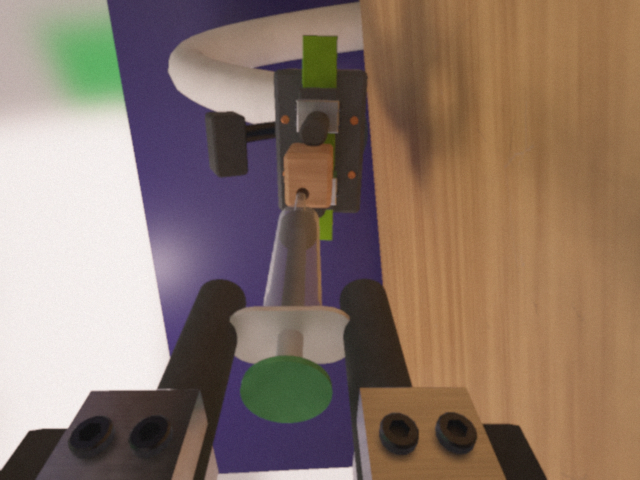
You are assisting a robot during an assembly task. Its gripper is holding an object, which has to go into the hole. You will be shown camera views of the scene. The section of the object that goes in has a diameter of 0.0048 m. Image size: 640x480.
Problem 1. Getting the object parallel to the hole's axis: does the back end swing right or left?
Left
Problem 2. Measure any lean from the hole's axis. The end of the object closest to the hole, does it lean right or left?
It leans left.
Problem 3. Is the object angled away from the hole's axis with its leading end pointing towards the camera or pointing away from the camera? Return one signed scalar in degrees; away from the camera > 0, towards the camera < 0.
-3
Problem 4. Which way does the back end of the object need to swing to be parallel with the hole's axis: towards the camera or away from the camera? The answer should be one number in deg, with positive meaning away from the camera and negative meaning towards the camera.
-3
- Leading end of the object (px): (300, 196)
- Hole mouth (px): (302, 194)
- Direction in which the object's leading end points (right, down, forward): [-0.02, -0.49, 0.87]
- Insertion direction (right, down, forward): [0.05, -0.43, 0.90]
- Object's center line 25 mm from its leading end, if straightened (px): (294, 218)
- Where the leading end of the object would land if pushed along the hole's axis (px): (303, 188)
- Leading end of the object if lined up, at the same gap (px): (300, 202)
